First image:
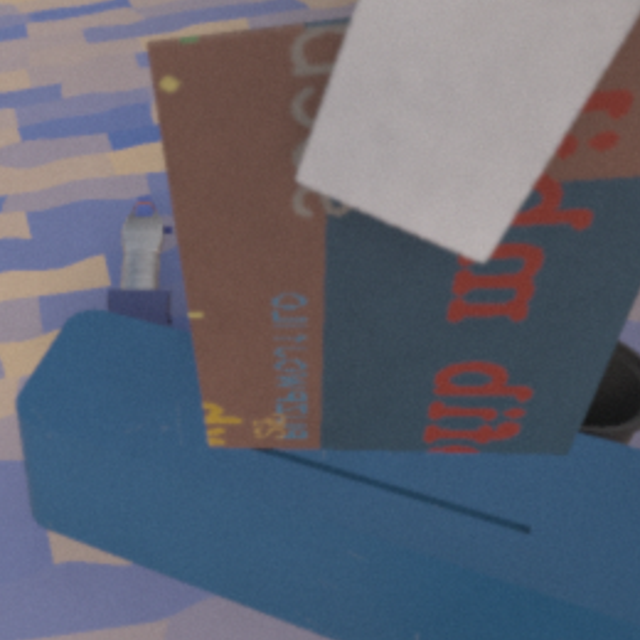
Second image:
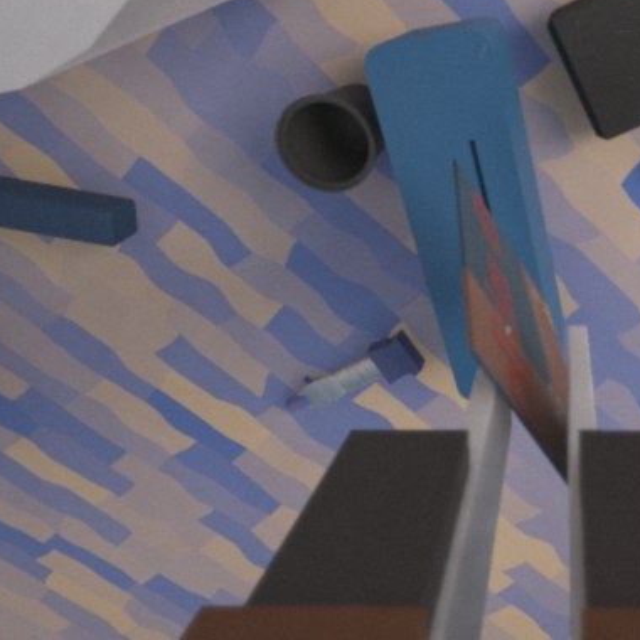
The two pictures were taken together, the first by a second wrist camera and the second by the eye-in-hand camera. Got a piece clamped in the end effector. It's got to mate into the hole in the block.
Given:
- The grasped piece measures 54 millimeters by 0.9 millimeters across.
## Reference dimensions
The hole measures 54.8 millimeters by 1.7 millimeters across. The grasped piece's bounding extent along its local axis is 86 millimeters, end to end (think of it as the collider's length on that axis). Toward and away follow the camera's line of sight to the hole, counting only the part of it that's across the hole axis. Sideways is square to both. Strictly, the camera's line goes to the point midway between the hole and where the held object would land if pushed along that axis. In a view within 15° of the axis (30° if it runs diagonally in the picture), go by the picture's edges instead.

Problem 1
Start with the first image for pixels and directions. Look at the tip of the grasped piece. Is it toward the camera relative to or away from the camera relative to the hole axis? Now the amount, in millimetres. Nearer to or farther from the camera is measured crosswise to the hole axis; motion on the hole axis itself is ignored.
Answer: toward, 6.3 mm

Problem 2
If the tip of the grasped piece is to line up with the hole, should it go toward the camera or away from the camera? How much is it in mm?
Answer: away, 6.3 mm

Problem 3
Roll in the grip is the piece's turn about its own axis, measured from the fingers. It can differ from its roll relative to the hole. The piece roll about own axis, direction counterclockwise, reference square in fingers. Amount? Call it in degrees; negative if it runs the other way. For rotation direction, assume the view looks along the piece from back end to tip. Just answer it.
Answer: +26

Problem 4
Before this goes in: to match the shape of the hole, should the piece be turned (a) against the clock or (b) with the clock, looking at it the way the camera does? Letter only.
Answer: b

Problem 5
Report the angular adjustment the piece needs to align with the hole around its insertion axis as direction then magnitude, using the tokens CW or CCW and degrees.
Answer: CW 17

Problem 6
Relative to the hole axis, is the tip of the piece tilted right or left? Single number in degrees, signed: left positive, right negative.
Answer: -3

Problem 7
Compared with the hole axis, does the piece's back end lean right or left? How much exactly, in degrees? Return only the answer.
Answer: left, 3 degrees

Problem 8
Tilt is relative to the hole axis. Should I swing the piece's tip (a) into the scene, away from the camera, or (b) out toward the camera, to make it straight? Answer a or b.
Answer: b

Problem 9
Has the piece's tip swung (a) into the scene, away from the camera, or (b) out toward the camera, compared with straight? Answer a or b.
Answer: a
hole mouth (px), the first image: (358, 478)
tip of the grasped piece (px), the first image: (377, 448)
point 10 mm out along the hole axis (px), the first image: (366, 442)
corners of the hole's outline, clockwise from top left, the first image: (214, 430), (525, 525), (525, 533), (212, 436)
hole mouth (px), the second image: (491, 224)
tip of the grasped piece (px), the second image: (503, 237)
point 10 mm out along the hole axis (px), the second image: (486, 237)
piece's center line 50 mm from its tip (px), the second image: (526, 338)
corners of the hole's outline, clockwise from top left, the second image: (469, 142), (474, 141), (511, 297), (506, 298)
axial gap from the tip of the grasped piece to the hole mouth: 16.2 mm
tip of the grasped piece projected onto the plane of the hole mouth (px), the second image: (509, 215)
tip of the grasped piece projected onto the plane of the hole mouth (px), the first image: (363, 508)
